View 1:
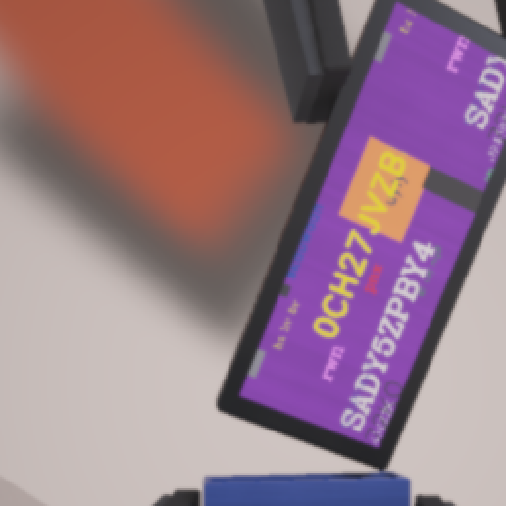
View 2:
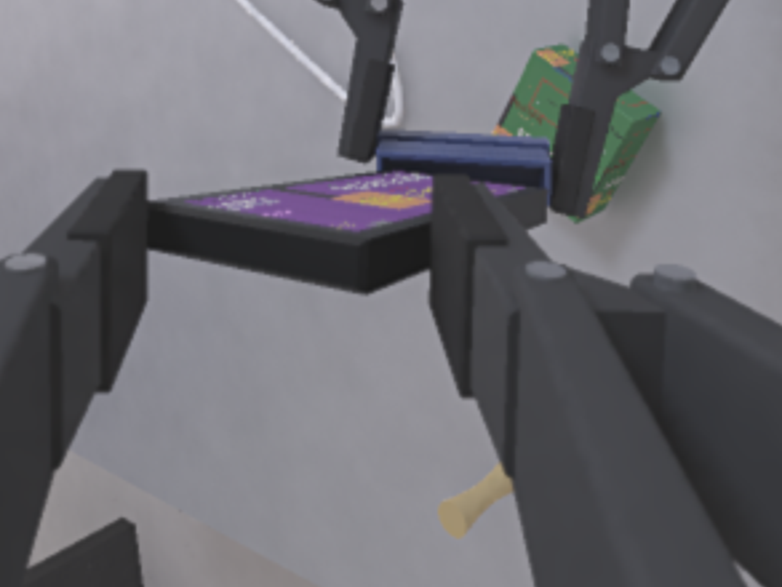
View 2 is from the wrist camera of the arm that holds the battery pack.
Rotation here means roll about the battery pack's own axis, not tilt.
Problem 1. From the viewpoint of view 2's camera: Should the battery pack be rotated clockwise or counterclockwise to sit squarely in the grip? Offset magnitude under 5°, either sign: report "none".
none

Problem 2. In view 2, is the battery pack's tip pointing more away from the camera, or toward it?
Away
